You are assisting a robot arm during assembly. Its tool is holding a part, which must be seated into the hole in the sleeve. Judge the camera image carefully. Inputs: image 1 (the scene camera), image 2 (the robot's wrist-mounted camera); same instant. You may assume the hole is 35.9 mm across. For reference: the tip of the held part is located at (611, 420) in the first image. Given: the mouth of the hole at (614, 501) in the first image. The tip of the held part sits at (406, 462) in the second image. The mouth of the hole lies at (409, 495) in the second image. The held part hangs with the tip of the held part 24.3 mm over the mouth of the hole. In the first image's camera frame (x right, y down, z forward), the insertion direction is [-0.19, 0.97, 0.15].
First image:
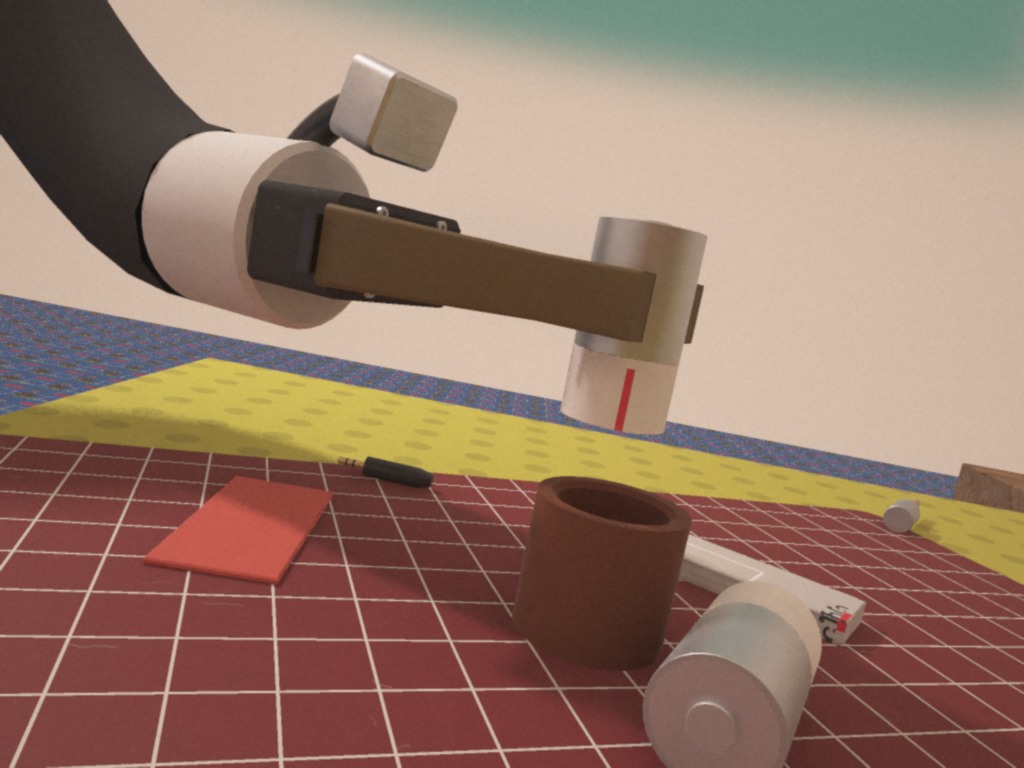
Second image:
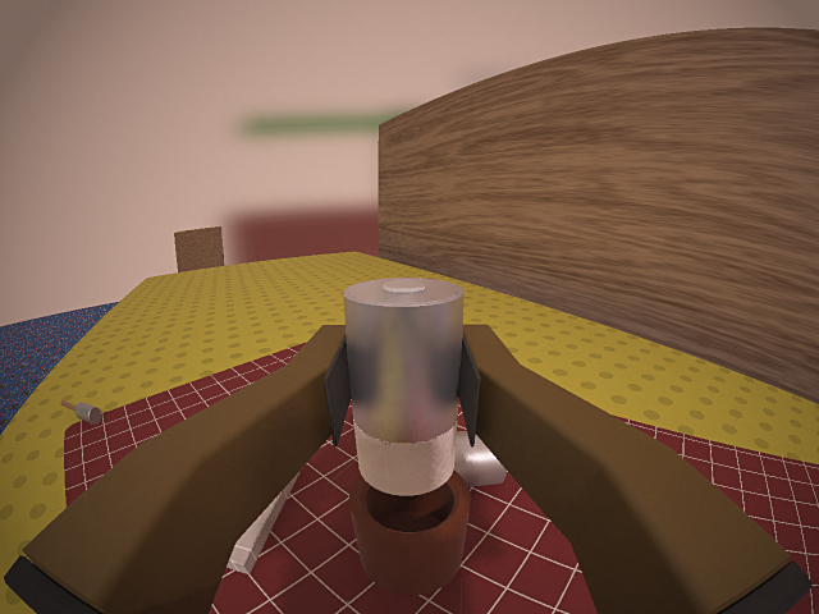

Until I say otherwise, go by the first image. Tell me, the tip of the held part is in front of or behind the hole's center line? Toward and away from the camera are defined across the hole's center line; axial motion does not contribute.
behind

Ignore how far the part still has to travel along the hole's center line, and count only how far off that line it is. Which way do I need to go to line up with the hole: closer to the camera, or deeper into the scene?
Closer to the camera.

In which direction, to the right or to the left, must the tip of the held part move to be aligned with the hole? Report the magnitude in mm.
right, 6.0 mm

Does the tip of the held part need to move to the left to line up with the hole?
no

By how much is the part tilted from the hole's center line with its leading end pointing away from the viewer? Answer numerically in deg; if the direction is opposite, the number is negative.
0

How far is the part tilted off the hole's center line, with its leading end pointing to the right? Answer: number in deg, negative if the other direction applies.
0

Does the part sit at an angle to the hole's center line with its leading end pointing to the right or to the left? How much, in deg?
0°

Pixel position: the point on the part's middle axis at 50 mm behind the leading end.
(645, 262)

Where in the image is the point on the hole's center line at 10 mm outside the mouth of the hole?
(620, 471)

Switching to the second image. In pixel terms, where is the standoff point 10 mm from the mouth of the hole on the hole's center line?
(409, 478)

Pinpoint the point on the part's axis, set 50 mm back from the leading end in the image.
(404, 326)

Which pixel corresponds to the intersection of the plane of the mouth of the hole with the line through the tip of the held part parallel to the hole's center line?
(407, 507)

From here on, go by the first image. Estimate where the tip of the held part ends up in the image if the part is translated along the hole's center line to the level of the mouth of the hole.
(595, 494)
